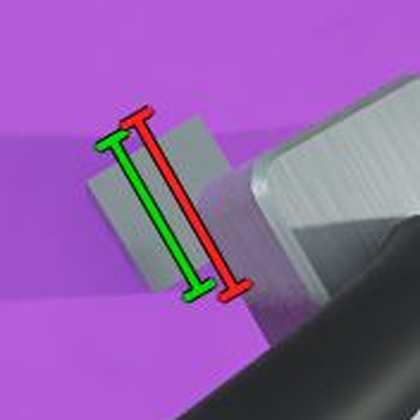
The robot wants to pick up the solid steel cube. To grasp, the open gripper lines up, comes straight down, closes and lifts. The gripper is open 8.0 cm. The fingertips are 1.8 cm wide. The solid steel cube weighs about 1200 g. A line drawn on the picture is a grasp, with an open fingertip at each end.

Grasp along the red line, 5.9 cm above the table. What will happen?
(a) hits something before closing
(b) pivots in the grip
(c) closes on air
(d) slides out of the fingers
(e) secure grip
c
